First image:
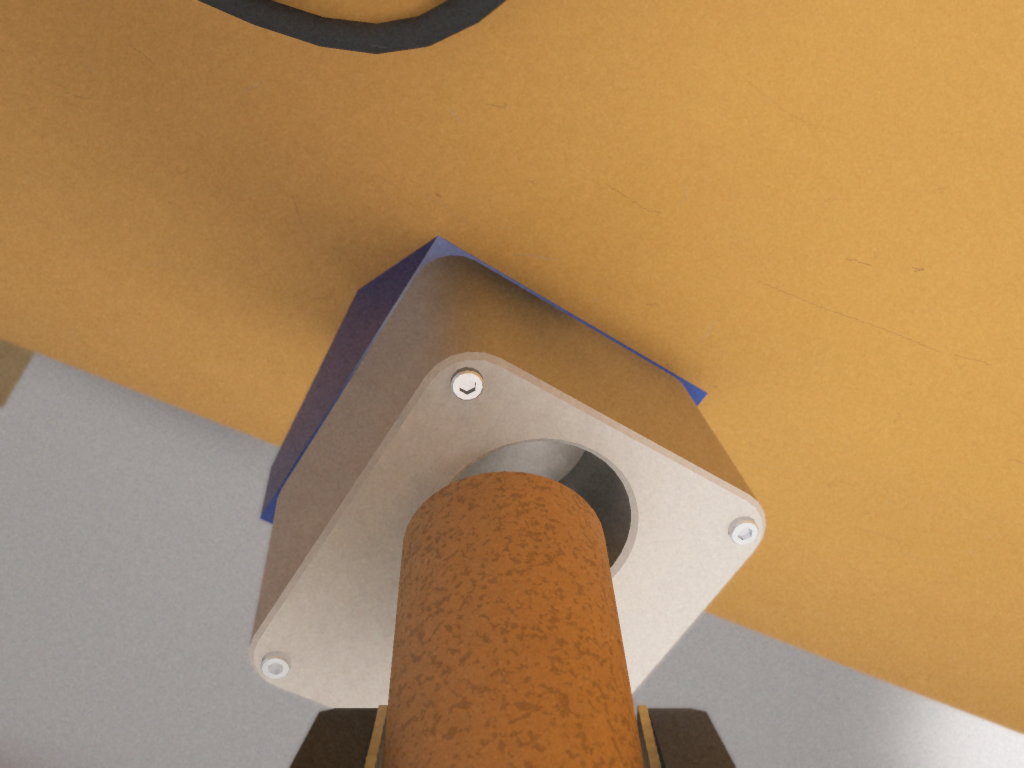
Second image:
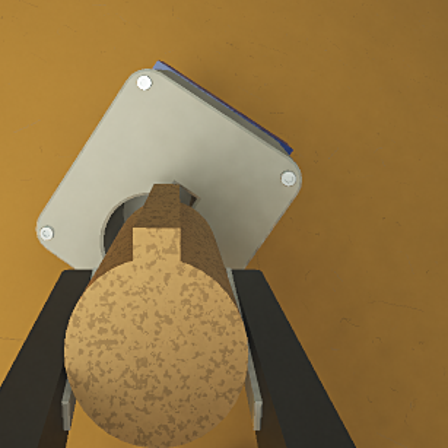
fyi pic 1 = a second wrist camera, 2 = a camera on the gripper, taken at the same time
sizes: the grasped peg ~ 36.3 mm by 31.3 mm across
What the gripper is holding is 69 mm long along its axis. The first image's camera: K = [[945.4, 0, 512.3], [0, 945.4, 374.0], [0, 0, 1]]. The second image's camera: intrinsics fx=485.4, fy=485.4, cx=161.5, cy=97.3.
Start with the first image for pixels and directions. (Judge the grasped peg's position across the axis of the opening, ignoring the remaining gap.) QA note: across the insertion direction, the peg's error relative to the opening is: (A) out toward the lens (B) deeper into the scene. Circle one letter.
A
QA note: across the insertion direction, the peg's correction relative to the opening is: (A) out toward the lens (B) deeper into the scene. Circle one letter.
B
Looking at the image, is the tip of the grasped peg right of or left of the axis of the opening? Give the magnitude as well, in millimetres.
5.5 mm left
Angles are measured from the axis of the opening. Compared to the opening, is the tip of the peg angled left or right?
Right.
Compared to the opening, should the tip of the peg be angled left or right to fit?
Left.
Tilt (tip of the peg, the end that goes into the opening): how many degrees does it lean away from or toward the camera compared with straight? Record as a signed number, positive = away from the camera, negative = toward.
-6°
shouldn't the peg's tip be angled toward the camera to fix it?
no
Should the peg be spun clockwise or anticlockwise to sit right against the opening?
clockwise
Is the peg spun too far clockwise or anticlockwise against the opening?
anticlockwise
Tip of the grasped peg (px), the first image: [504, 551]
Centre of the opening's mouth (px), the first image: [535, 530]
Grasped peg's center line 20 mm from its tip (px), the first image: [508, 652]
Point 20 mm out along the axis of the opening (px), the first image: [555, 611]
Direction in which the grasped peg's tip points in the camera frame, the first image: [-0.03, -0.53, 0.85]
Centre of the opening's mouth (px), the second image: [150, 243]
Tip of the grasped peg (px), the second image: [166, 251]
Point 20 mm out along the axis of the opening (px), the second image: [140, 268]
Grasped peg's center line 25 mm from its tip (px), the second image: [163, 274]
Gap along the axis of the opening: 5.2 mm
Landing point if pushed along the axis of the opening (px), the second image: [168, 245]
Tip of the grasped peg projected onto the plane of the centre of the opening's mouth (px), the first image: [500, 532]
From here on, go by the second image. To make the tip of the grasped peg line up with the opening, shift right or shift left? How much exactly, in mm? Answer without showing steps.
5.4 mm left
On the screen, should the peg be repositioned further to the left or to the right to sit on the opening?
It should be repositioned further to the left.
